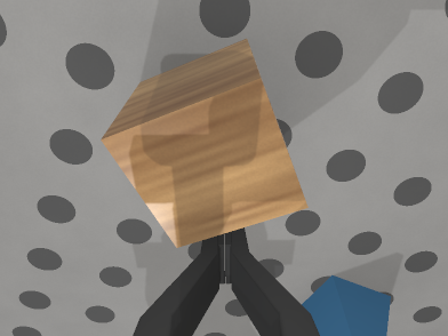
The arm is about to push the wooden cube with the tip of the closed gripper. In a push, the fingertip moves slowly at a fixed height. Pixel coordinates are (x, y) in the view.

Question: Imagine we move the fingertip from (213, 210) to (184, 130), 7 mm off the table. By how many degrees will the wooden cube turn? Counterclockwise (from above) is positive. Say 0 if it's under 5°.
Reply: -23
